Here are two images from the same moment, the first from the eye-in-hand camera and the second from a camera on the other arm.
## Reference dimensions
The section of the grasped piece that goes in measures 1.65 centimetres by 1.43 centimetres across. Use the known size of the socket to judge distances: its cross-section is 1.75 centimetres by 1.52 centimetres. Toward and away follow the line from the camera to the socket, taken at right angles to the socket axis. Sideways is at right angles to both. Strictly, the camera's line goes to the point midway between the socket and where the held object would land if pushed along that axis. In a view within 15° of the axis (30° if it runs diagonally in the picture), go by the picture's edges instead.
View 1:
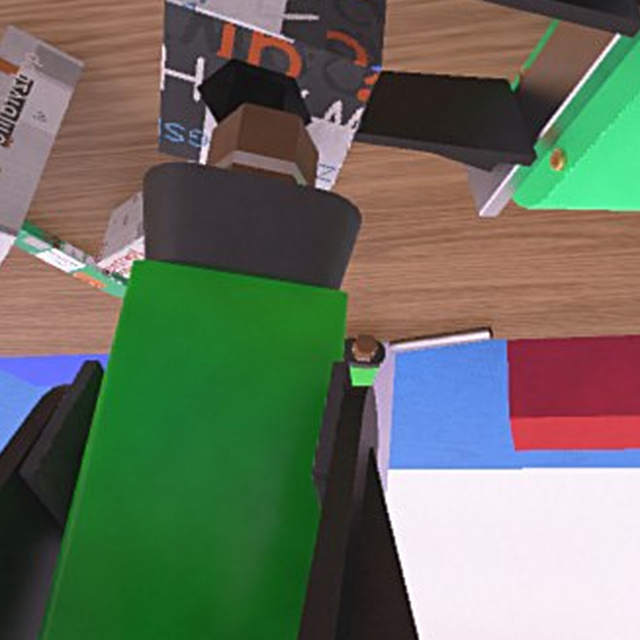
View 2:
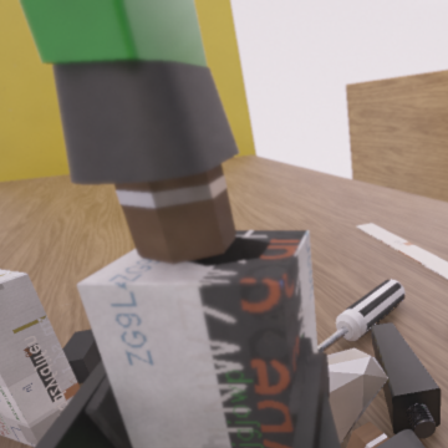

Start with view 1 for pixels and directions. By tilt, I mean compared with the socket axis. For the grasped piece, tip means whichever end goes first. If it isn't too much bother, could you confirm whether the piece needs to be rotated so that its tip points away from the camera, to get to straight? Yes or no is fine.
Yes
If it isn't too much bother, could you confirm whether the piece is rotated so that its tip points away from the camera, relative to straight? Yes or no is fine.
No
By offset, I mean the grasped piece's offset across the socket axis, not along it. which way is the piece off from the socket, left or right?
right
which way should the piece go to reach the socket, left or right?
left
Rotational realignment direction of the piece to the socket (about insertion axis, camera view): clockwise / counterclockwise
clockwise
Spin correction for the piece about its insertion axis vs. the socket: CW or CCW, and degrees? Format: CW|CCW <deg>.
CW 3
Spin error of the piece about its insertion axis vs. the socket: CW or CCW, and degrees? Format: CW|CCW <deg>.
CCW 3
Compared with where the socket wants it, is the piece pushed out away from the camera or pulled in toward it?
Pushed out
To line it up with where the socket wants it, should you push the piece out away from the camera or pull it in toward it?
Pull in
